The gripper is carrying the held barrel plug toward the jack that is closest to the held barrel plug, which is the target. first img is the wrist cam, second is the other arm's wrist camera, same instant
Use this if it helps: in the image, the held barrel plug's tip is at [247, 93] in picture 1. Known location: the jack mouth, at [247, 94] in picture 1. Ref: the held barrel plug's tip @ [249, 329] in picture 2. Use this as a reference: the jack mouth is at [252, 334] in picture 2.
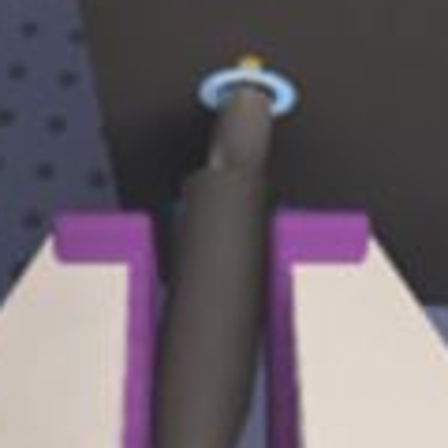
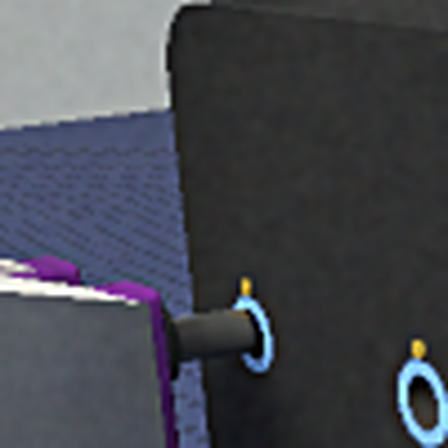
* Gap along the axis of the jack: 0.3 mm
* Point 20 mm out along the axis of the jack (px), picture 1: [234, 280]
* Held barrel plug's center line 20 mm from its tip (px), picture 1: [218, 276]
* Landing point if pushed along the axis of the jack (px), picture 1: [247, 91]

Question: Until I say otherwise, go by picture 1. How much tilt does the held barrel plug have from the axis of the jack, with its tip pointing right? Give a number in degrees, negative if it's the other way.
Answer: 4

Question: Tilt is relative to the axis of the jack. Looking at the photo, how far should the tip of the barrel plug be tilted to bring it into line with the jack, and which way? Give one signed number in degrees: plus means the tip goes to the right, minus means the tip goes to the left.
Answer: -4°

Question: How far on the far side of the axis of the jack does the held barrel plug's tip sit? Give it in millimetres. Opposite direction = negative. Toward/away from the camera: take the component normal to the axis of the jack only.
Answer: -0.7
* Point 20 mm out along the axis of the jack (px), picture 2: [103, 367]

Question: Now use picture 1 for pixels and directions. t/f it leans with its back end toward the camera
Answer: true
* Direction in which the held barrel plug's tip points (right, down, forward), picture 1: [0.15, -0.89, 0.43]
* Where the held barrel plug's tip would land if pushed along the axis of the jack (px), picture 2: [251, 329]
